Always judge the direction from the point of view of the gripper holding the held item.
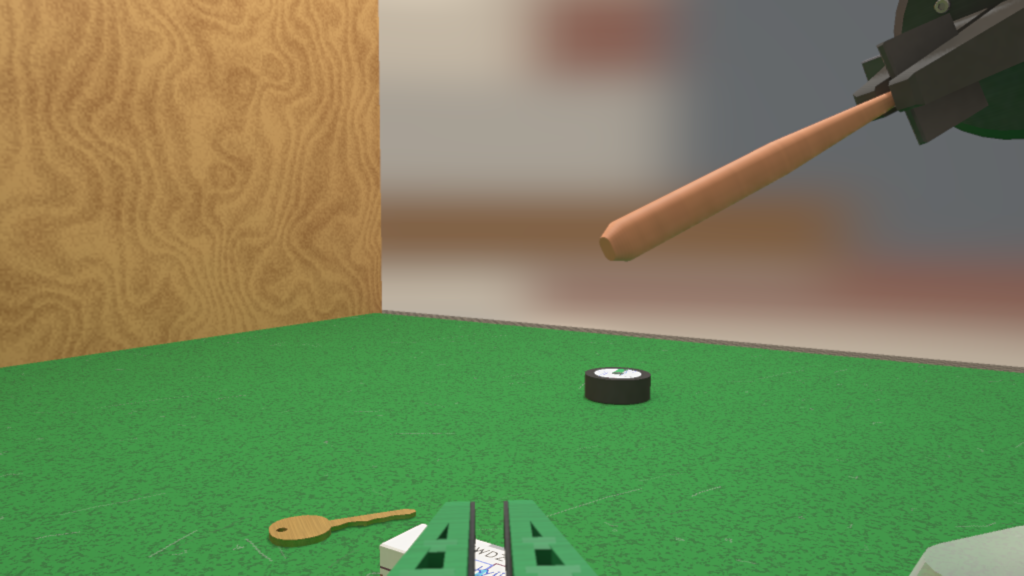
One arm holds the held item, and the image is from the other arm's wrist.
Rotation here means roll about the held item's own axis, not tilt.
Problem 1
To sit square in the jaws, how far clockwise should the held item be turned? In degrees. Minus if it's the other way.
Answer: -5
